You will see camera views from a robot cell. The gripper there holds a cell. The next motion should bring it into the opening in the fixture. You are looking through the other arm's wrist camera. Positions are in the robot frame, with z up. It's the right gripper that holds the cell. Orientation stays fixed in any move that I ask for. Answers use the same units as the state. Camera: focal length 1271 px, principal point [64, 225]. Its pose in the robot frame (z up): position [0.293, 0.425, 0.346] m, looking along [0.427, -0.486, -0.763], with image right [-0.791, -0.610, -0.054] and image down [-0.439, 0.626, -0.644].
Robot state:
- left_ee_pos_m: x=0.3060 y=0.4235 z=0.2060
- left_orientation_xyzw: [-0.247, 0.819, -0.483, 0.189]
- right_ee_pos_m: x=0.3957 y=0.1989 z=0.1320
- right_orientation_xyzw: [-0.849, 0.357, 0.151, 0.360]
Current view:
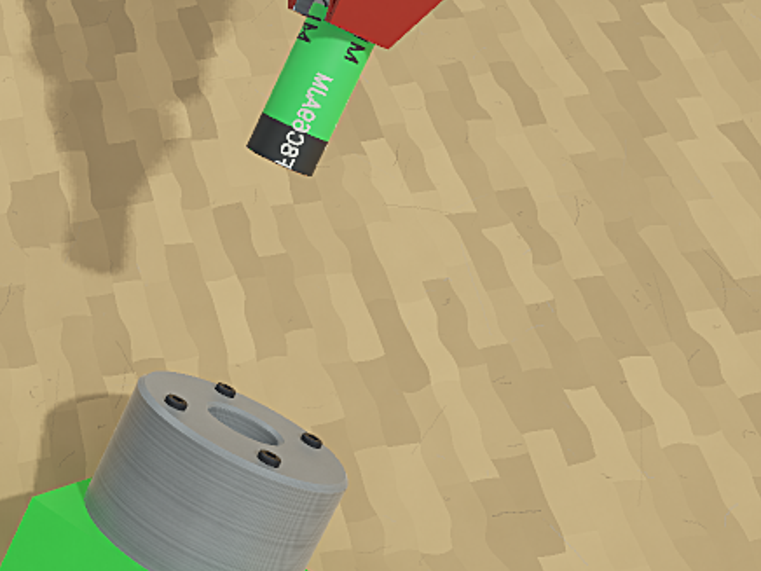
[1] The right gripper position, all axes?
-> x=0.3957 y=0.1989 z=0.1320

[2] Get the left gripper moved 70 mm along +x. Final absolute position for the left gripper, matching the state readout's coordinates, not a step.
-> x=0.3760 y=0.4235 z=0.2060
